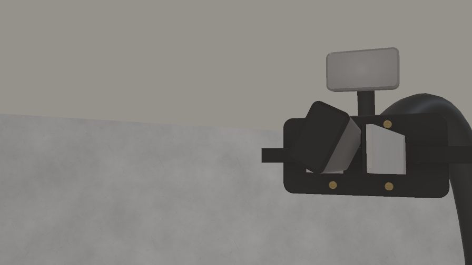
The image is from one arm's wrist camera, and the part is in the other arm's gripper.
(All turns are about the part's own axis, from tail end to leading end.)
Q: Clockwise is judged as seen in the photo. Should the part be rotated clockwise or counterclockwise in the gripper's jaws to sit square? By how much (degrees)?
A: 27.3 degrees counterclockwise
